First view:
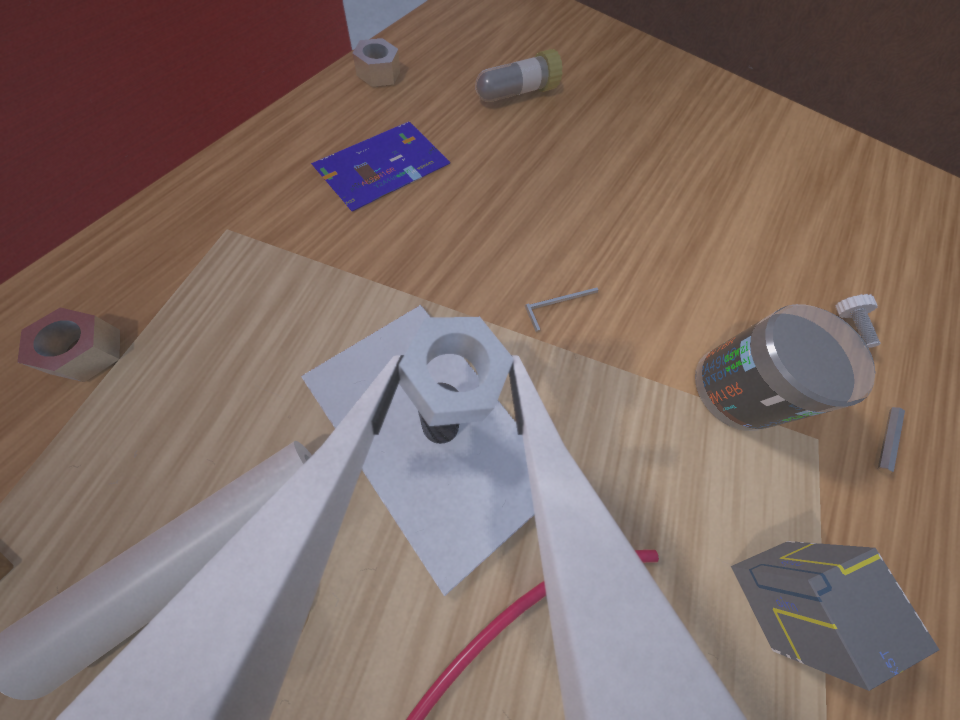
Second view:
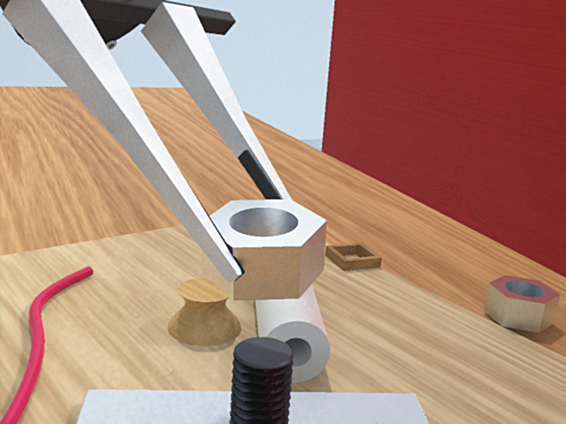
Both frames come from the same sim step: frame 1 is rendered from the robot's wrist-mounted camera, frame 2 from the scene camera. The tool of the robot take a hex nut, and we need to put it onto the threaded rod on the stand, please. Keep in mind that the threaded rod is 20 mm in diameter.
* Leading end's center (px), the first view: (451, 379)
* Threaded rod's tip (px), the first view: (440, 403)
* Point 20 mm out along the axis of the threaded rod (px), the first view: (440, 388)
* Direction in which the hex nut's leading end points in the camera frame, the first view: [-0.21, 0.39, 0.90]
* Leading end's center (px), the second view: (263, 272)
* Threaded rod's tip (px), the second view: (263, 350)
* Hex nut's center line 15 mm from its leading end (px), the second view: (263, 227)
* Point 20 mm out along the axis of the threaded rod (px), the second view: (267, 294)
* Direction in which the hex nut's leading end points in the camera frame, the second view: [-0.01, 0.91, 0.41]
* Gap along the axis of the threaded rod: 28.8 mm
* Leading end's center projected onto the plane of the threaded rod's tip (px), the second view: (258, 356)
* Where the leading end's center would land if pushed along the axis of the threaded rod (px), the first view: (449, 402)
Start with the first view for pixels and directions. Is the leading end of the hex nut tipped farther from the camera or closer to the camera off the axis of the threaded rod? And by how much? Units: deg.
Closer, 1 deg
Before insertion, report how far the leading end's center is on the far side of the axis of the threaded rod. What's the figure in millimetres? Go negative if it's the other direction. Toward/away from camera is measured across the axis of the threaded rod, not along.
+0.6
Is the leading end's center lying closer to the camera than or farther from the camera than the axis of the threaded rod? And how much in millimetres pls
Farther, 0.6 mm
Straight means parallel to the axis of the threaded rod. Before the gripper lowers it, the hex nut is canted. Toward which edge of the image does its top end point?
Right
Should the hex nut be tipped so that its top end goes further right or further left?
left
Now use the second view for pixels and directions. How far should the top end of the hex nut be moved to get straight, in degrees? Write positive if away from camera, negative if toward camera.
+6°
